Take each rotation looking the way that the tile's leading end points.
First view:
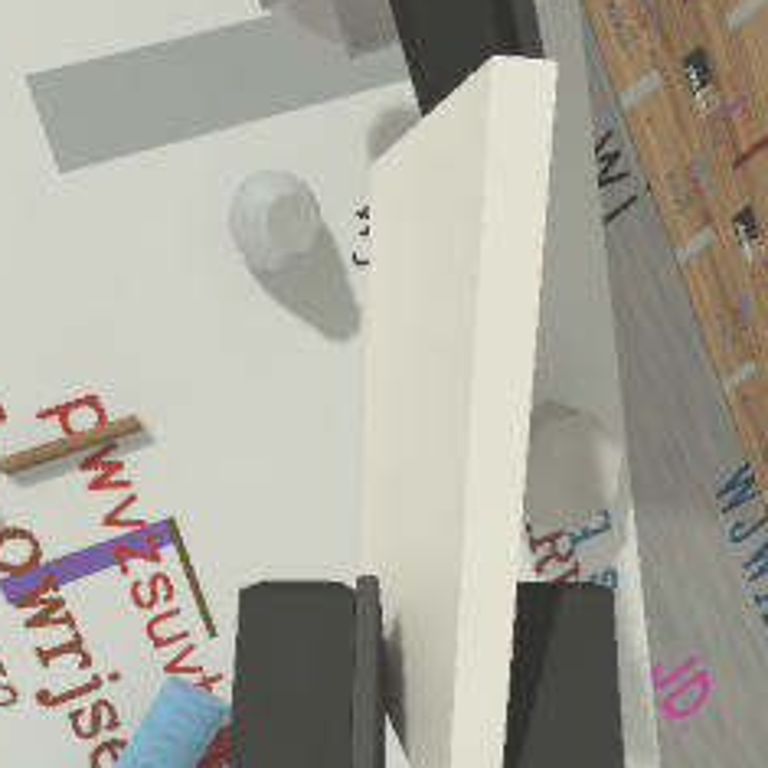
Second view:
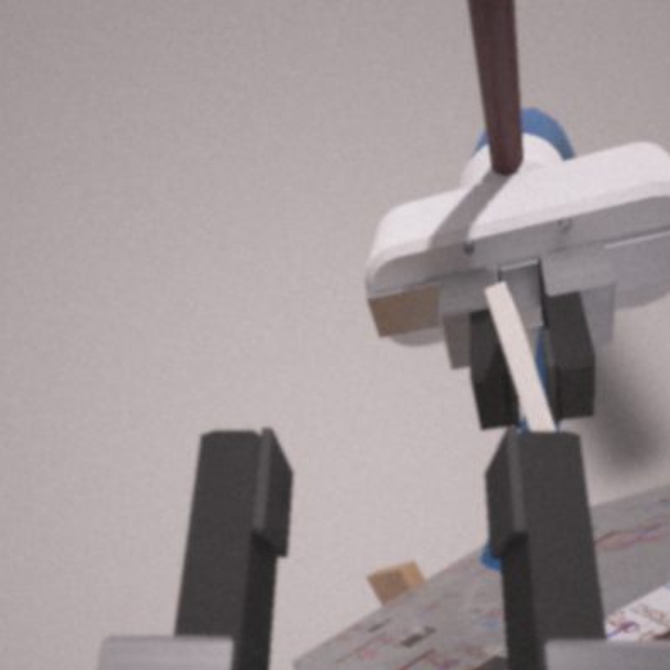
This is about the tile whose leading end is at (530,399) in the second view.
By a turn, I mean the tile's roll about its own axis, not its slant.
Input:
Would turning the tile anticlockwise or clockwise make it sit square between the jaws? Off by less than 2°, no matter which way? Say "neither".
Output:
Anticlockwise

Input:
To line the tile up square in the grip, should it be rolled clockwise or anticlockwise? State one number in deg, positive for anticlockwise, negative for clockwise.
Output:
12
